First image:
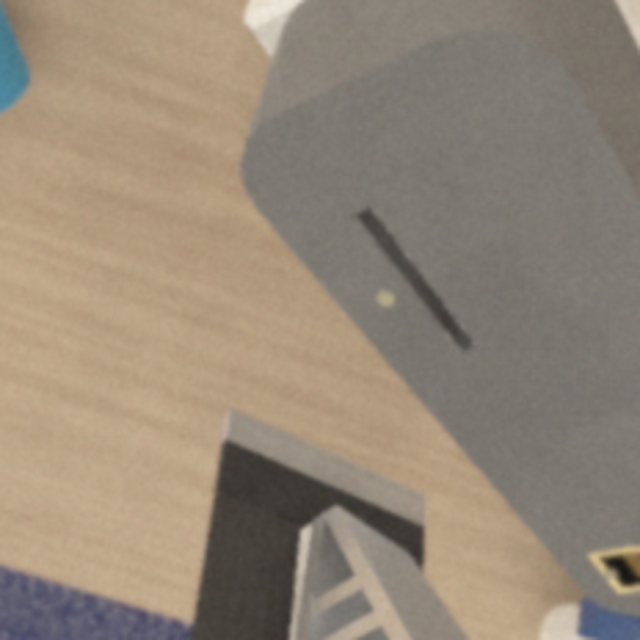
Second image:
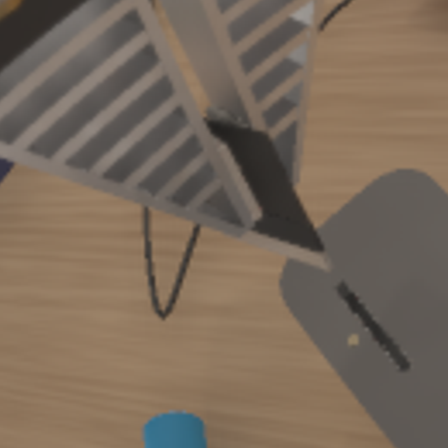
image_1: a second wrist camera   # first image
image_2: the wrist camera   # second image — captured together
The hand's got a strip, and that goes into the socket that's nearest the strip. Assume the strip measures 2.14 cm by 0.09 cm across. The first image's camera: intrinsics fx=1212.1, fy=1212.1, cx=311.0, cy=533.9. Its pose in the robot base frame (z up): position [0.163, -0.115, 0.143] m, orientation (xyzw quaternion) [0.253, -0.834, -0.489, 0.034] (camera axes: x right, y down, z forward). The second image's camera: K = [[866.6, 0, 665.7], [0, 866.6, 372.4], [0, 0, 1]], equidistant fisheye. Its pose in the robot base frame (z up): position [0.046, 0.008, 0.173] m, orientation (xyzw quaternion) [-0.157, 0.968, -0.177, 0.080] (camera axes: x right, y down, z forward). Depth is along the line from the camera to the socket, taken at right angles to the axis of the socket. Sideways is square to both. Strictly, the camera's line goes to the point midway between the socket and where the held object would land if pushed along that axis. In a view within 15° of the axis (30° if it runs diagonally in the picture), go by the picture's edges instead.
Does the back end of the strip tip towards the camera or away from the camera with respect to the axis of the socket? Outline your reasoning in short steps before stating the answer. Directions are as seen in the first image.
If it were straight, the strip would be seen about 55° from end-on
It's seen about 47° from end-on
Its back end leans 55 - 47 = 8° towards the camera, so its leading end points away from the camera
Answer: towards

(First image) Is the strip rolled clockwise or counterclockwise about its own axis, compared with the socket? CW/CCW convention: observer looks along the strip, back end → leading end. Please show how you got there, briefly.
Across its leading end, its midline runs from [228, 410] to [422, 497]
Matched to the socket, that would run from [263, 383] to [387, 519]
So it's rolled about 26° counterclockwise
Answer: counterclockwise

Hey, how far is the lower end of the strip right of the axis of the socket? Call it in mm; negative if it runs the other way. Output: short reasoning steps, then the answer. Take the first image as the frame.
Leading end at [328, 455], socket at [418, 286]
Gap along the axis ≈ 24.9 mm
Pushed straight in, it lands at [371, 267]
Its miss has a component of 49.5 px left
Scale that way ≈ 9.43 px/mm
Offset = 49.5 / 9.43 = 5.2 mm
Answer: -5.2

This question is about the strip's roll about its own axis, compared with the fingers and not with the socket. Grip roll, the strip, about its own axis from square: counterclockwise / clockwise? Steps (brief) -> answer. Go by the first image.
Across its leading end, its midline runs from [228, 410] to [422, 497]
Square in the fingers, that would run from [242, 396] to [407, 509]
So it's rolled about 13° counterclockwise
Answer: counterclockwise

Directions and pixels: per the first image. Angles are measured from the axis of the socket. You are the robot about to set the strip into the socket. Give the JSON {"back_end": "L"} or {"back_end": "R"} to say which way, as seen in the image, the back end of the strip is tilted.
{"back_end": "R"}

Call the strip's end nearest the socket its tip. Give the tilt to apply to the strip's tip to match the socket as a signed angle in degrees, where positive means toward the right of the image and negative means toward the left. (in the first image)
+6°

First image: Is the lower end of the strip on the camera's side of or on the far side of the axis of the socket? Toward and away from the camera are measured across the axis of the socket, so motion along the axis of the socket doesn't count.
camera's side
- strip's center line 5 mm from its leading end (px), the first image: [325, 494]
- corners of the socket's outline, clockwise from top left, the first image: [354, 216], [369, 210], [476, 349], [461, 353]
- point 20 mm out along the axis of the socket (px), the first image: [388, 434]
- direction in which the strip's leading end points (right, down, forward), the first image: [0.07, -0.77, 0.64]
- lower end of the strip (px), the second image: [276, 250]
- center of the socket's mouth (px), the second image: [371, 325]
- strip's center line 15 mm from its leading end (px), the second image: [239, 182]
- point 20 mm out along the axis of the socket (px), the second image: [320, 269]
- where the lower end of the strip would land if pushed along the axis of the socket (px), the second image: [344, 320]

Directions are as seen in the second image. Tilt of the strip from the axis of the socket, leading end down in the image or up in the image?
down

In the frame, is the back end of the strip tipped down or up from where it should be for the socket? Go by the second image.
up
